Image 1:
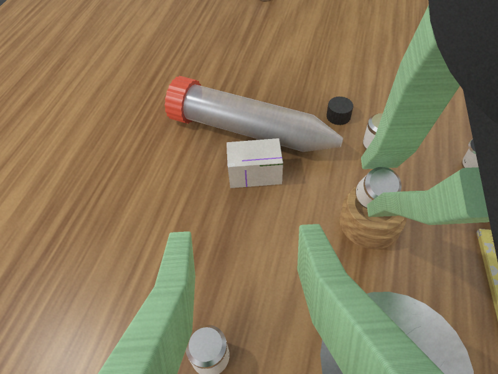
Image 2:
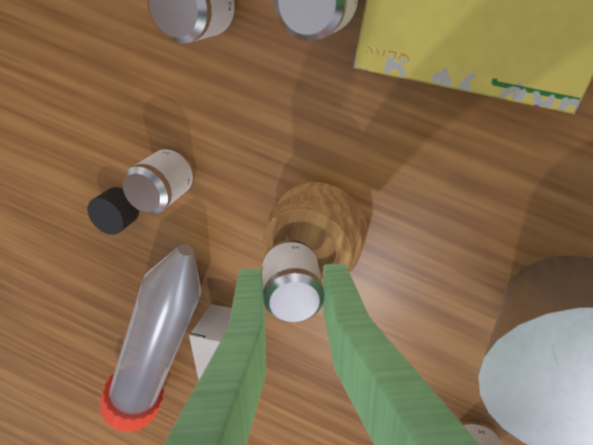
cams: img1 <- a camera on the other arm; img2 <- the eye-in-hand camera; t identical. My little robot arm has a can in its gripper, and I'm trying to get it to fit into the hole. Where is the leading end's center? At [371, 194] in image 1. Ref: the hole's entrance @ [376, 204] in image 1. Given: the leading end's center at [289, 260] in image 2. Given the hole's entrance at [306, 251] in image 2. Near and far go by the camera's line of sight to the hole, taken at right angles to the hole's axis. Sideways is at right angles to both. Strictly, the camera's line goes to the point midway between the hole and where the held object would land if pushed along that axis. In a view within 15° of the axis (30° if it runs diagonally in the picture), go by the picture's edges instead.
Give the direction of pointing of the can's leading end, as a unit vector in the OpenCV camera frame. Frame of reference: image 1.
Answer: [-0.01, 0.25, 0.97]

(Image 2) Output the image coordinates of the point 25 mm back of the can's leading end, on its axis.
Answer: [294, 301]

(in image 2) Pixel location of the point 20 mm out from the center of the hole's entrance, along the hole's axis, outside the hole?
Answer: [289, 282]

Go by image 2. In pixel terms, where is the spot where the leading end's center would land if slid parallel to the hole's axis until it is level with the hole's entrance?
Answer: [292, 256]

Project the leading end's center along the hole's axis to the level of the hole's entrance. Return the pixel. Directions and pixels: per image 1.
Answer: [370, 197]

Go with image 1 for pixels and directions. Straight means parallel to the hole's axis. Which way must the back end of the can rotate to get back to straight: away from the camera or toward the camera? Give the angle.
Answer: Away from the camera, 19°

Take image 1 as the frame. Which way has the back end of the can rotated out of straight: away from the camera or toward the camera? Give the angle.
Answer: Toward the camera, 19°

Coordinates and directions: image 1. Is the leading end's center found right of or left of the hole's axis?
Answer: left

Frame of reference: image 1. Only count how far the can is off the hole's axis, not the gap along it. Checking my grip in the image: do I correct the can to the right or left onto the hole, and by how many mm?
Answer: Right, 5.3 mm

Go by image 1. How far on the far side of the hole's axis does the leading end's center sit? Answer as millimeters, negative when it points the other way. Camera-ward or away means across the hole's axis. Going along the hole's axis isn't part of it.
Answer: 3.6

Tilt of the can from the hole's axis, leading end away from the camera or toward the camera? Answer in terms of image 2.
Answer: away

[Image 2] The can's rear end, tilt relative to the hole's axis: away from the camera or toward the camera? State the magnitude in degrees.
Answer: toward, 11 degrees

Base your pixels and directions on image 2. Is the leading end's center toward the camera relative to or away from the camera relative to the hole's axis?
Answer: away

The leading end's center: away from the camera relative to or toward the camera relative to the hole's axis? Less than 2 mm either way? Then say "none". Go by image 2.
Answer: away
